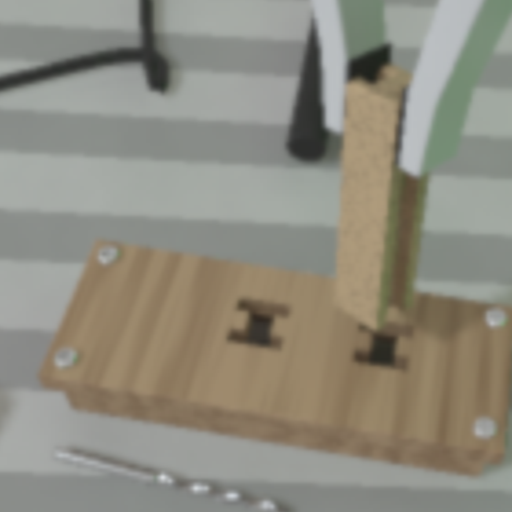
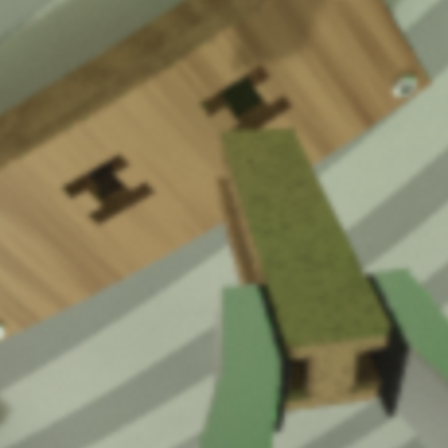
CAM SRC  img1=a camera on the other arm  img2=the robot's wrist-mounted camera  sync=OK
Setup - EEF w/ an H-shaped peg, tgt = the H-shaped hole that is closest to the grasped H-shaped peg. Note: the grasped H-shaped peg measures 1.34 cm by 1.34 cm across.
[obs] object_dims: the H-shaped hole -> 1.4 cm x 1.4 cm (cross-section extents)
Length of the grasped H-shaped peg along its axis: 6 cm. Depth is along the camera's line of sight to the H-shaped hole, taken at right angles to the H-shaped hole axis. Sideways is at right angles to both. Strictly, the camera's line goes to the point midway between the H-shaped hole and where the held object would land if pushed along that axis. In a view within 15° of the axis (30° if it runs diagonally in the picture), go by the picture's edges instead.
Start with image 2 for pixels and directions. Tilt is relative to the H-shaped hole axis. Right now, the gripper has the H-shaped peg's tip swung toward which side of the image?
Right
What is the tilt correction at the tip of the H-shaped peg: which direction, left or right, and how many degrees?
Left, 3°
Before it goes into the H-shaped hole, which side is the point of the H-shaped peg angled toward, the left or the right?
It's angled toward the right.
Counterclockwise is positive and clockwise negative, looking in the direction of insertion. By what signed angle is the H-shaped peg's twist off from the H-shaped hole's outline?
-34°
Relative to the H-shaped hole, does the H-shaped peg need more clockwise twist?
No.
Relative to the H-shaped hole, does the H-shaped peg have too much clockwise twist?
Yes.
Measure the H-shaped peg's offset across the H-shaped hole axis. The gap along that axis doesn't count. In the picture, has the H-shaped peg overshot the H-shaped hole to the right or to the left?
It has overshot to the left.
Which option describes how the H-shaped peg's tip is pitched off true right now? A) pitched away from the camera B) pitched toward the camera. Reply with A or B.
A
